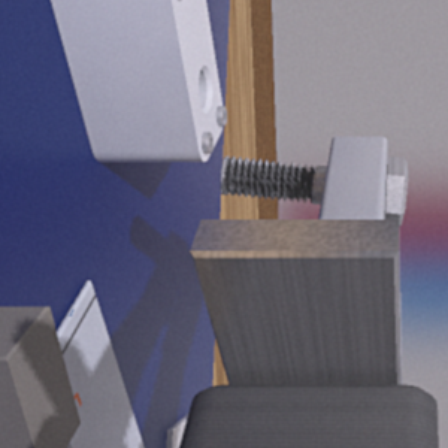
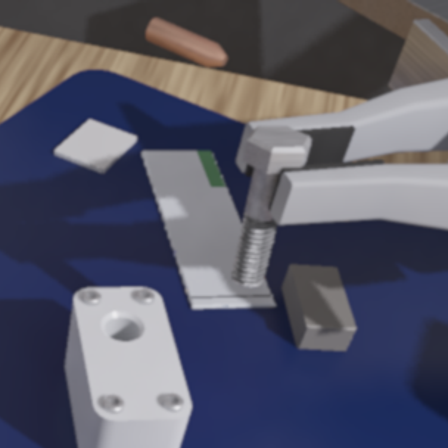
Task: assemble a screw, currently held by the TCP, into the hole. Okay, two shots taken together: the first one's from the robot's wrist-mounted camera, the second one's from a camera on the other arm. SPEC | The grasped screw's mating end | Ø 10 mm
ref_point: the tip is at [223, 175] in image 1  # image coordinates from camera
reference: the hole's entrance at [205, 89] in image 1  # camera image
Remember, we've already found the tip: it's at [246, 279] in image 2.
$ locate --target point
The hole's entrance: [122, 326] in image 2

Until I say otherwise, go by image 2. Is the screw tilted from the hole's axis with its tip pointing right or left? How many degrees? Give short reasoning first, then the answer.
Tip at [246, 279]
30 mm back along its center line: [268, 186]
If it were straight, that would be at [274, 194]
The difference has a component of 7.1 px left
At about 3.67 px/mm, that's 7.1 / 3.67 = 1.9 mm
Its rear end leans asin(1.9 / 30) = 4° that way, so its tip points right
=> Right, 4 degrees

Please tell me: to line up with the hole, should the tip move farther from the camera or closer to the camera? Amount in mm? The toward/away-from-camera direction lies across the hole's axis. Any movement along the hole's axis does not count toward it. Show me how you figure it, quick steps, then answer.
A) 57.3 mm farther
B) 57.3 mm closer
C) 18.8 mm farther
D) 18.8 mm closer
Image 2: tip at [246, 279], hole at [122, 326]
Image 1: tip at [223, 175], hole at [205, 89]
Let g be the gap along the axis, d the offset away from image 2's camera, and s the offset to the right in image 2
s ≈ 32.6 mm
In image 2 it looks 20.5 mm out along the axis: 0.75 g + 0.66 d - 0.05 s = 20.5
In image 1 it looks 20.8 mm across the axis (down is positive): 1.0 d + 0.06 s = 20.8
Solving: g = 12.9 mm, d = 18.8 mm
=> D

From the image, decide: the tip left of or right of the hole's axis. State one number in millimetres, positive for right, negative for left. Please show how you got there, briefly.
Tip at [246, 279], hole at [122, 326]
Gap along the axis ≈ 13.0 mm
Pushed straight in, it lands at [236, 311]
Its miss has a component of 106.2 px right
Scale that way ≈ 3.26 px/mm
Offset = 106.2 / 3.26 = 32.6 mm
=> 32.6

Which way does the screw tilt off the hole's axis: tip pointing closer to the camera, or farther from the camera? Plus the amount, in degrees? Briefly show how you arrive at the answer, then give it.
If it were straight, the screw would be seen about 53° from end-on
It's seen about 60° from end-on
Its rear end leans 60 - 53 = 7° farther from the camera, so its tip points closer to the camera
=> Closer, 7 degrees
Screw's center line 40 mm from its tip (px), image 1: [386, 192]
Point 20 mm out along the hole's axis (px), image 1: [275, 89]
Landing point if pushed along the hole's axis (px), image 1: [170, 175]
